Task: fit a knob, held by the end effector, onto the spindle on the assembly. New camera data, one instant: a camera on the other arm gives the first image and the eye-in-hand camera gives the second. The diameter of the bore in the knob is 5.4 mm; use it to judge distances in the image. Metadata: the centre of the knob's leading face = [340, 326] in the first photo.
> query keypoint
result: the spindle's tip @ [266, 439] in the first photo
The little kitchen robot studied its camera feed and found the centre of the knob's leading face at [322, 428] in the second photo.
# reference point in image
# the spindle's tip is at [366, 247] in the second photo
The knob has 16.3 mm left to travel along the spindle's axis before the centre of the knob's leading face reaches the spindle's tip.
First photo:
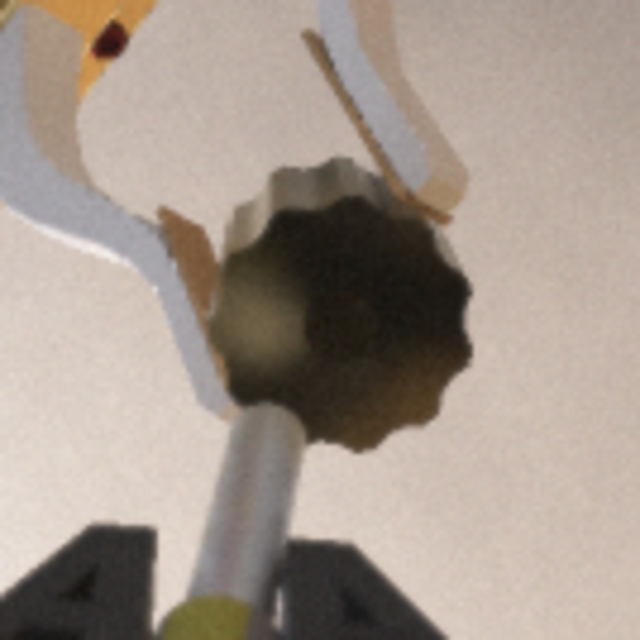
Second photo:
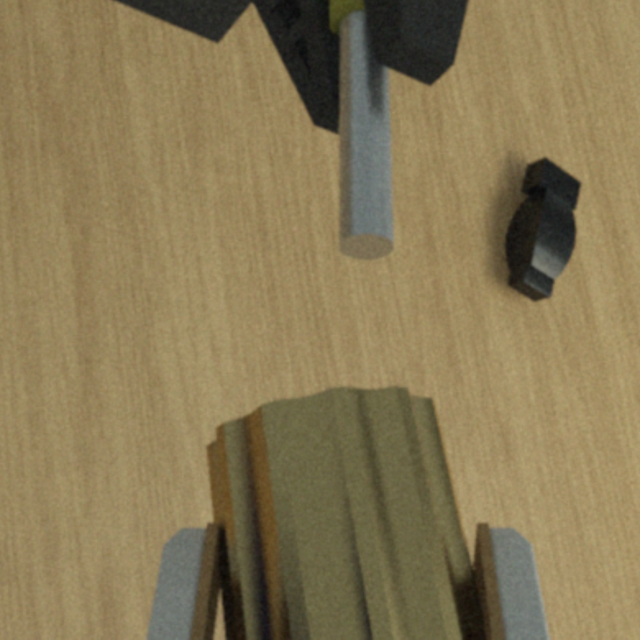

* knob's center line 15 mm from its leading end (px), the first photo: [333, 284]
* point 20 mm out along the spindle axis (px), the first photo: [291, 328]
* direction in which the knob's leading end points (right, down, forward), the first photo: [-0.12, 0.19, -0.97]
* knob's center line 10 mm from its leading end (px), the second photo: [342, 550]
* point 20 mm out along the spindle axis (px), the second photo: [368, 465]
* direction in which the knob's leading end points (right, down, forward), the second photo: [-0.17, -0.84, 0.52]
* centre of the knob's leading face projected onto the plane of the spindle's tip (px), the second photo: [324, 257]
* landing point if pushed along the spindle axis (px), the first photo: [327, 417]

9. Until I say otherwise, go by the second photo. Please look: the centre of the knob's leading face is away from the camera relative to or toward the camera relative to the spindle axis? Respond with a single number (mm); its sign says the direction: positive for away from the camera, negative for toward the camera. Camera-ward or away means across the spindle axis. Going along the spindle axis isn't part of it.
+2.0

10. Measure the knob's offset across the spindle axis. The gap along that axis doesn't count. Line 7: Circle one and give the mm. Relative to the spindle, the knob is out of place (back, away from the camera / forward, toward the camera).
Back, away from the camera, 2.0 mm

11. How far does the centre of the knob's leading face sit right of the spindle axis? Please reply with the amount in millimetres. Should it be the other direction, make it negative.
-3.8

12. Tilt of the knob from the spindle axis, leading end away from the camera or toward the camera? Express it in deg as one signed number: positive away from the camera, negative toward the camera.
-1.0

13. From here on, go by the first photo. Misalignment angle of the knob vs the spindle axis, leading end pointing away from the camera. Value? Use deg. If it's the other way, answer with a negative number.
-9.1
